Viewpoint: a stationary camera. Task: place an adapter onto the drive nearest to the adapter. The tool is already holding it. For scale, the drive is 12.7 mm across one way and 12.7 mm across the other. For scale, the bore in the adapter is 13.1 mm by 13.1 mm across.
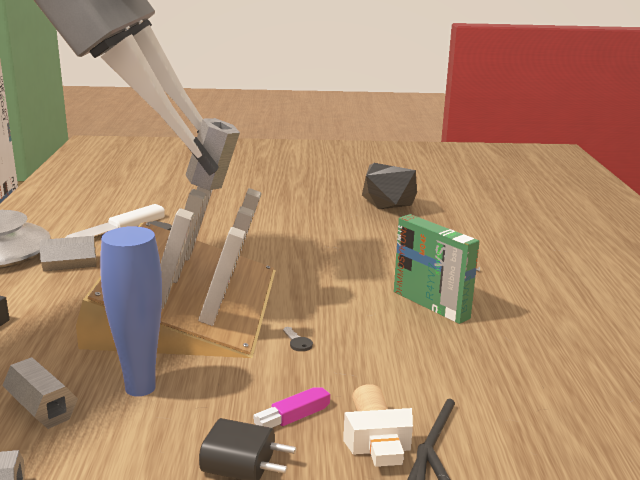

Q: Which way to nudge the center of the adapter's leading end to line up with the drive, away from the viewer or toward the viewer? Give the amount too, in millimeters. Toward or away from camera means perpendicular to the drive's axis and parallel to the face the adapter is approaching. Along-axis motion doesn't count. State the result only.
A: away, 2.2 mm

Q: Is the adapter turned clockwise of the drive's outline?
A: Yes.

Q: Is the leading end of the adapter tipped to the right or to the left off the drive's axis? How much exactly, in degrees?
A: 0 degrees
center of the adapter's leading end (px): (203, 181)
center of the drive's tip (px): (198, 192)
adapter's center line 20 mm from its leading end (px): (210, 159)
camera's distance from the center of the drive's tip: 62.6 cm
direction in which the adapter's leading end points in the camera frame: [-0.34, 0.86, 0.38]

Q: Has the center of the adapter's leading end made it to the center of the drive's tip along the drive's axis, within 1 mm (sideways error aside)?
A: no
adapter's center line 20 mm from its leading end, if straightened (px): (210, 159)
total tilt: 0 degrees
